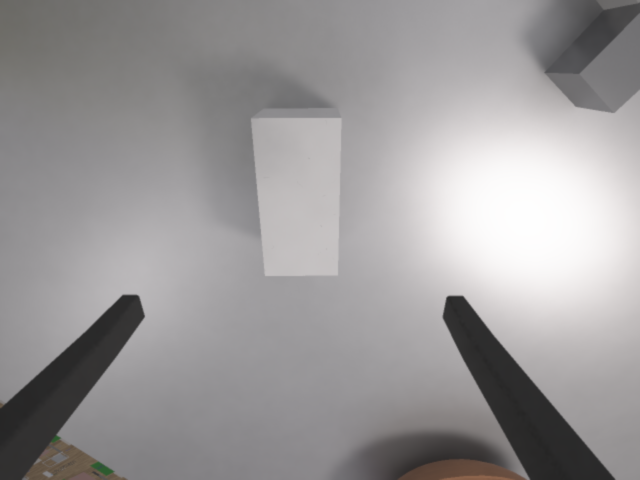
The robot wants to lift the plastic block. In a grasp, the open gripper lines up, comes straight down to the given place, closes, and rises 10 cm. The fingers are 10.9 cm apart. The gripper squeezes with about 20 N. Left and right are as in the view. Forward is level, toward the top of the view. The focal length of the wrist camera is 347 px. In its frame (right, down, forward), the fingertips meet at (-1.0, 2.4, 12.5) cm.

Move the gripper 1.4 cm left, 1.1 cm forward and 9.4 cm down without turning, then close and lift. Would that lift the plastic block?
Yes.
